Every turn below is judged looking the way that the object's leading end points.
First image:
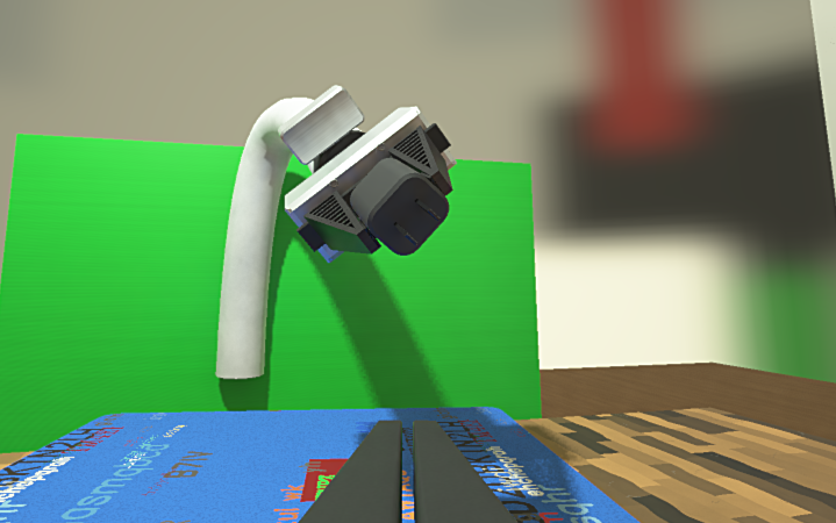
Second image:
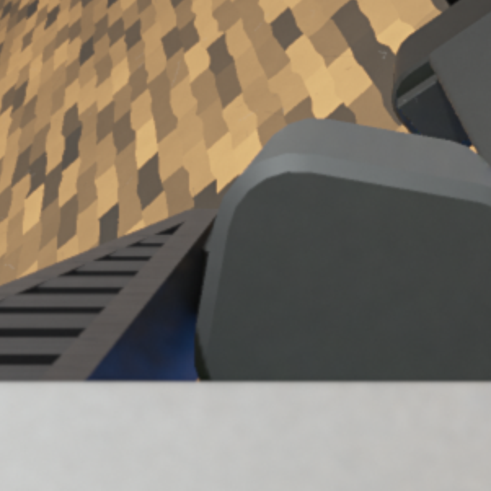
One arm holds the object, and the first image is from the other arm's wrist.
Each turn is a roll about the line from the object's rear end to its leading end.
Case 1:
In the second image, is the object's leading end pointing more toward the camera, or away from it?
away

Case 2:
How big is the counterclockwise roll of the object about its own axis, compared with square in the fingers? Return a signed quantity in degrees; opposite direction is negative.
-10.2
